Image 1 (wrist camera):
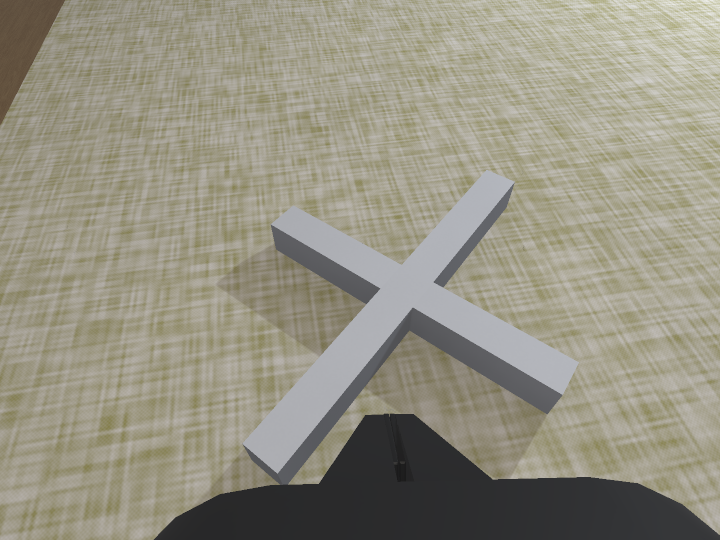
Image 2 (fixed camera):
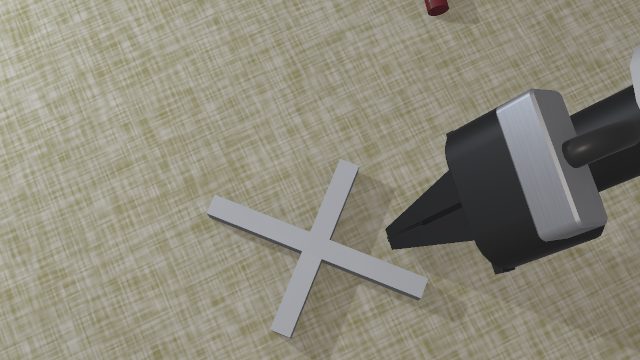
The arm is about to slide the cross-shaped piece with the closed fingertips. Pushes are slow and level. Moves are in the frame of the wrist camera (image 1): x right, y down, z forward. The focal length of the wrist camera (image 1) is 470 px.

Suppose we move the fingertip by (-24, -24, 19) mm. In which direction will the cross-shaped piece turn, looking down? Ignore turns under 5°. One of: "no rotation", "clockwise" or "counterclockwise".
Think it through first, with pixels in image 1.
The push goes from (389, 433) to (318, 347).
In image 1, it goes mostly up.
The center of mass is at (405, 297).
The push's line passes left of the center of mass.
Pushing up, left of the center of mass, turns it clockwise.
Answer: clockwise

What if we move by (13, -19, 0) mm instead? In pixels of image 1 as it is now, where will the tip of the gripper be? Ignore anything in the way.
(431, 372)

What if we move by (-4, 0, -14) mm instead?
(376, 450)
